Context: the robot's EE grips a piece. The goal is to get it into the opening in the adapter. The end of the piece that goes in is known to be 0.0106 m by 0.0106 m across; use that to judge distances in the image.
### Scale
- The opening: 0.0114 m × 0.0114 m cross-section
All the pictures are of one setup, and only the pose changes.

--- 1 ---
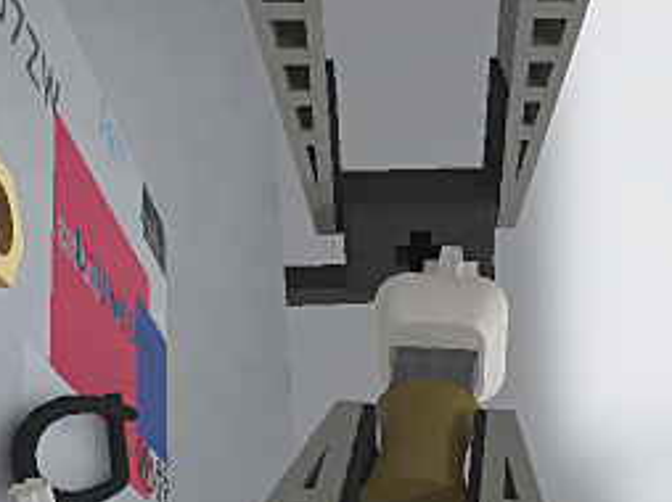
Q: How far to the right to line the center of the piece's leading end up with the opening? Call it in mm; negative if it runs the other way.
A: -5.7
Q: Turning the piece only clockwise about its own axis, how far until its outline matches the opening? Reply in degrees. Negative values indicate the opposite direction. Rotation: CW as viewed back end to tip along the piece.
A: 0
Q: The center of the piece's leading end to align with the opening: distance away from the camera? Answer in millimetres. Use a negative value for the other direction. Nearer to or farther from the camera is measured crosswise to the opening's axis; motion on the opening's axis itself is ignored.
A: 7.2
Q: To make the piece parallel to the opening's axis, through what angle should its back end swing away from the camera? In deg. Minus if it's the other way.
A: 3
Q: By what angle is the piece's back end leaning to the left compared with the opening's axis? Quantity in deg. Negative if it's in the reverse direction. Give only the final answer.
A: 11
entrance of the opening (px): (420, 254)
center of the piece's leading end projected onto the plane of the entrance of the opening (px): (437, 219)

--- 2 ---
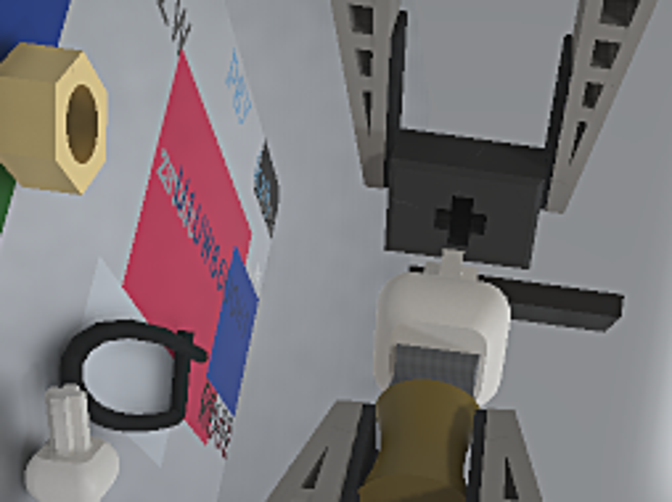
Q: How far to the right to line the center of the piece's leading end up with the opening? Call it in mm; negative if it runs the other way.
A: 0.1
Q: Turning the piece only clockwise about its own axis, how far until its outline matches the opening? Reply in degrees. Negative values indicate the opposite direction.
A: 0
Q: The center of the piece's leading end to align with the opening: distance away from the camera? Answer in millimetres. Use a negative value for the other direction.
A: -0.3
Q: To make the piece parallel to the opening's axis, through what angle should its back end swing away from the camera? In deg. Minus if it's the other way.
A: 0
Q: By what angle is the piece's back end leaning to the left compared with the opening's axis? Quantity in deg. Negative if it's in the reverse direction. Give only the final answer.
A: 0
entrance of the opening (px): (460, 221)
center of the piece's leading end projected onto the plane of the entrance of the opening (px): (459, 222)

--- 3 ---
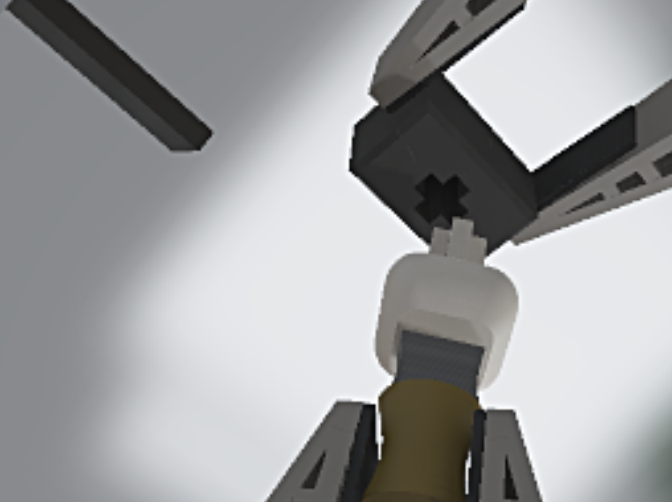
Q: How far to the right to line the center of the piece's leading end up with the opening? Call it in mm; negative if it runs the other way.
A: -3.1
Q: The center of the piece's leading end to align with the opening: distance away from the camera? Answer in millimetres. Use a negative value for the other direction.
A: -3.5
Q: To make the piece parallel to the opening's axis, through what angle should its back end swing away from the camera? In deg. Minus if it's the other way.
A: 0
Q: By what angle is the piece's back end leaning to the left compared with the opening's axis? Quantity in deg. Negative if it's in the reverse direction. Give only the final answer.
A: 6
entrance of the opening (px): (441, 199)
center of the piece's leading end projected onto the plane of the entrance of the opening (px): (457, 214)

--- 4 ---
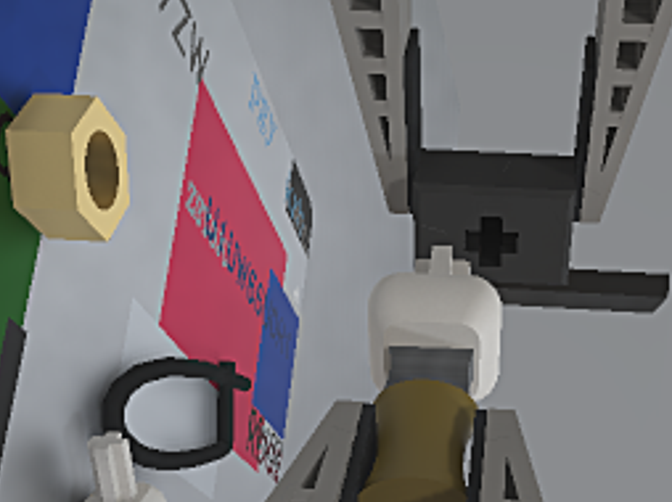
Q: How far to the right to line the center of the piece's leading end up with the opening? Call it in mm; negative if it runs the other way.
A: 9.1
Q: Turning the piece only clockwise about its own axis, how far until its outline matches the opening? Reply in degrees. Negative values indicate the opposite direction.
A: 0
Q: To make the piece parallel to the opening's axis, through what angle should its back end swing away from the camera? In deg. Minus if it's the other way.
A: 0
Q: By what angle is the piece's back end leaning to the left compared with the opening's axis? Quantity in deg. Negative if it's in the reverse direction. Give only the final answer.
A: -1
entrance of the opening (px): (490, 242)
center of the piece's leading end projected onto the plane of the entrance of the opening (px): (447, 240)

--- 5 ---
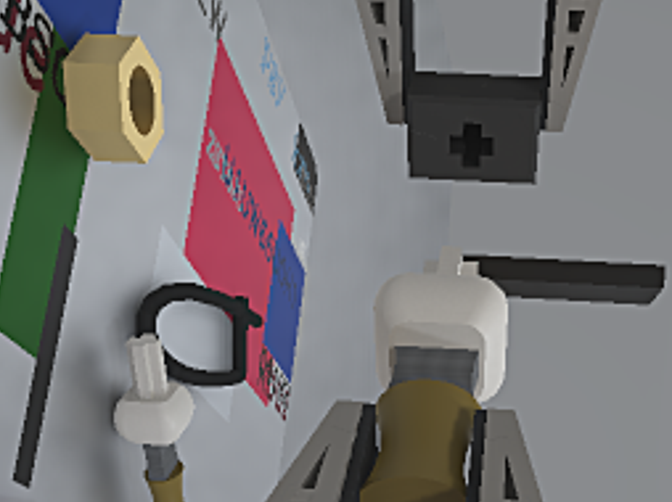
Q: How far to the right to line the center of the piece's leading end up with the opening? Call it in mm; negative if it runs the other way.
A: 0.0
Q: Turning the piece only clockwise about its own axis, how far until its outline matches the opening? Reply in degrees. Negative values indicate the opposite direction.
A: 0
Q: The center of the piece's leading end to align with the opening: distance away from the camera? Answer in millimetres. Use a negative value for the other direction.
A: 0.0
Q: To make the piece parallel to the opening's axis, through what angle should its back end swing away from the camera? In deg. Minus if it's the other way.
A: 0
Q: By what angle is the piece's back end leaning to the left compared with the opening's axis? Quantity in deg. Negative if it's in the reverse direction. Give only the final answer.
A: 0
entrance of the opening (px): (471, 145)
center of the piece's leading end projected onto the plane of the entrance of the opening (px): (471, 145)

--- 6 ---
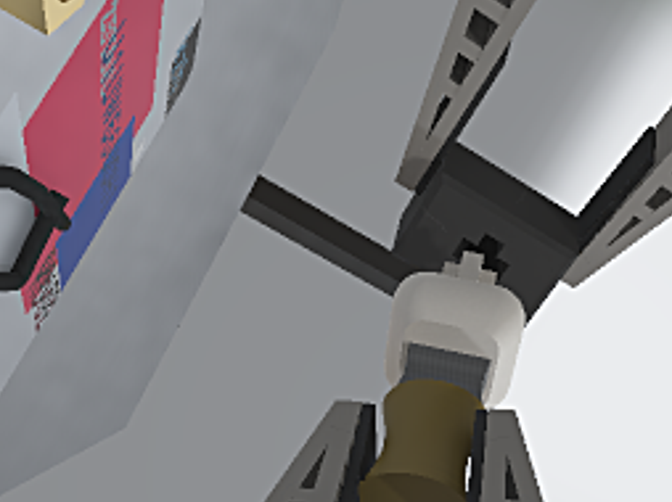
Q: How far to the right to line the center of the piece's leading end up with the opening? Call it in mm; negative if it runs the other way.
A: 1.9
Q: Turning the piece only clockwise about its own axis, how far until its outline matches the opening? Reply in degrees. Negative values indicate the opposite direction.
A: 21
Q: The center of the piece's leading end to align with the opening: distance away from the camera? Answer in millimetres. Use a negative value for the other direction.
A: 1.2
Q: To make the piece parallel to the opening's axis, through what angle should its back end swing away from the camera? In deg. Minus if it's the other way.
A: 1
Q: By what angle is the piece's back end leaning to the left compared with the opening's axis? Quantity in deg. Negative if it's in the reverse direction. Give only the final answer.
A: 3
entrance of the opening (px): (480, 260)
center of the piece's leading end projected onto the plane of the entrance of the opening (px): (472, 253)

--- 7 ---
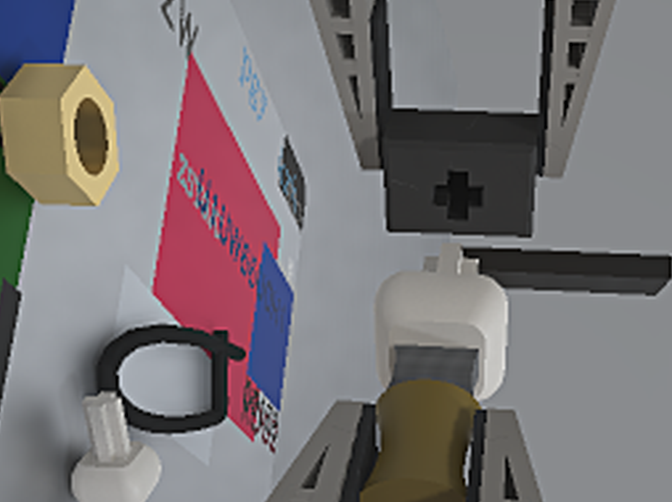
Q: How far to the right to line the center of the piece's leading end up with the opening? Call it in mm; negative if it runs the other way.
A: -1.1
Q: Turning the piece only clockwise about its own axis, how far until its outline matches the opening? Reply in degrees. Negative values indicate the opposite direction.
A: -1
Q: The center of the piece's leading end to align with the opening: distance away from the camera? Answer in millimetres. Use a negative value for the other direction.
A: -2.1
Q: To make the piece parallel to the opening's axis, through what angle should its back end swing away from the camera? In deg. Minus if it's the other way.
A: 0
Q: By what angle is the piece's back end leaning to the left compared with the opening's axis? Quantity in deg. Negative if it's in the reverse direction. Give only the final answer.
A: 0
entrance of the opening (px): (457, 196)
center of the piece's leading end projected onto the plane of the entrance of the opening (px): (461, 205)

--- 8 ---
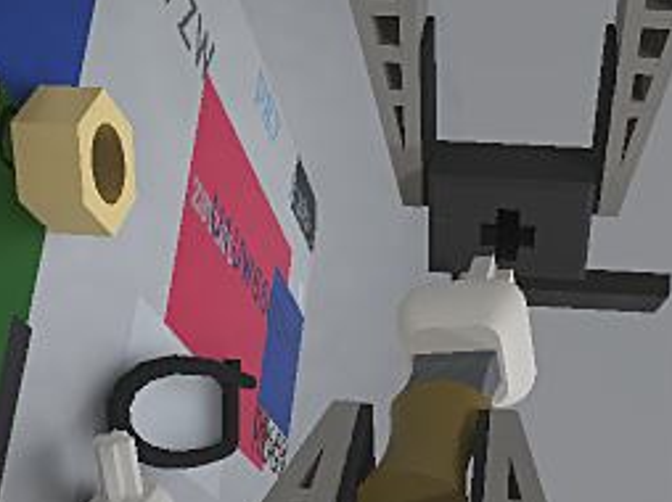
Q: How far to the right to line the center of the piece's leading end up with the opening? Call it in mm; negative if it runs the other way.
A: 3.1
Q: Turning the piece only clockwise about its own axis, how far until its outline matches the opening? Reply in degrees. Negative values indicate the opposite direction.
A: 11
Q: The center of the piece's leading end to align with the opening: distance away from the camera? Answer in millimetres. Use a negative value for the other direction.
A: -5.2
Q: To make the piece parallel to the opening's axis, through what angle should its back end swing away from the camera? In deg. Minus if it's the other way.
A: 1
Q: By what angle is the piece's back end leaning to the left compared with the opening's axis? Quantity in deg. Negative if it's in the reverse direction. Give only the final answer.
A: 6
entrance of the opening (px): (507, 235)
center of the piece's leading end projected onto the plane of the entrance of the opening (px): (490, 257)
